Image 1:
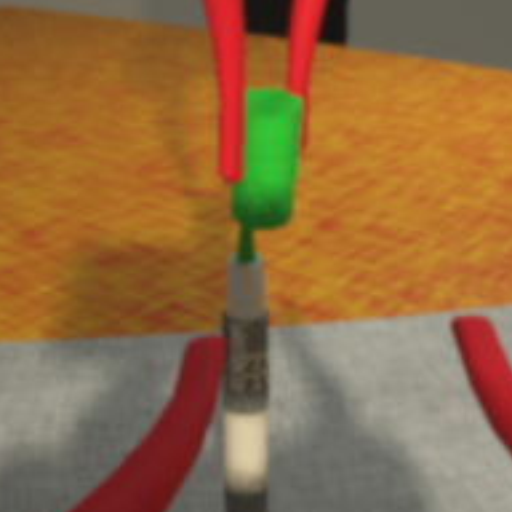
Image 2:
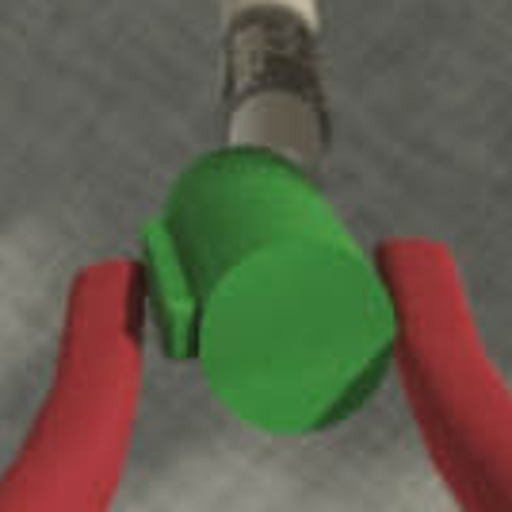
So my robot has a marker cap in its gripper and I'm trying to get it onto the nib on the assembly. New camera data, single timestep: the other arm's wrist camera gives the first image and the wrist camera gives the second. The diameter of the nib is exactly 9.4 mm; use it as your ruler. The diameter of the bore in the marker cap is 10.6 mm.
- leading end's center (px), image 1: x=261, y=214
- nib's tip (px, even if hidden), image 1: x=246, y=223
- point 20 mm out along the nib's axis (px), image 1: x=247, y=138
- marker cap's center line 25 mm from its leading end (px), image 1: x=266, y=116
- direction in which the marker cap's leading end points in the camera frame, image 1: [-0.07, 0.89, 0.46]
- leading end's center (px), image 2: x=240, y=223
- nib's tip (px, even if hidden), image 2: x=281, y=231
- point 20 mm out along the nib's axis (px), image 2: x=288, y=346
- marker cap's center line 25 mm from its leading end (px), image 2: x=290, y=321
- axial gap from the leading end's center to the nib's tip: 1.6 mm
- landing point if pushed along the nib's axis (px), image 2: x=240, y=215
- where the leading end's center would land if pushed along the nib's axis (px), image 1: x=261, y=221
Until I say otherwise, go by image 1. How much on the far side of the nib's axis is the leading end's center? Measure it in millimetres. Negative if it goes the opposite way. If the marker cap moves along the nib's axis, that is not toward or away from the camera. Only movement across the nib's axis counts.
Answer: 1.7
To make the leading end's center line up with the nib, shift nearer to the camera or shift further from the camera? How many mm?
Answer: nearer, 1.7 mm
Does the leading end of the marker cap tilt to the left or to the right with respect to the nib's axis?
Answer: left
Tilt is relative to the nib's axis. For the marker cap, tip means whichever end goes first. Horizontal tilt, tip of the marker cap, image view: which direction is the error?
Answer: Left
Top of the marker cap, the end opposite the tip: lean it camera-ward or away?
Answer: Away
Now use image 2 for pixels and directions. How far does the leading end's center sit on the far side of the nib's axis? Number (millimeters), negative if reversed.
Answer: -1.7
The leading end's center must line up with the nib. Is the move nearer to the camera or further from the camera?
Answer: further
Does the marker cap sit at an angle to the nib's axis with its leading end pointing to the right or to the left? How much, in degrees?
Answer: left, 8 degrees
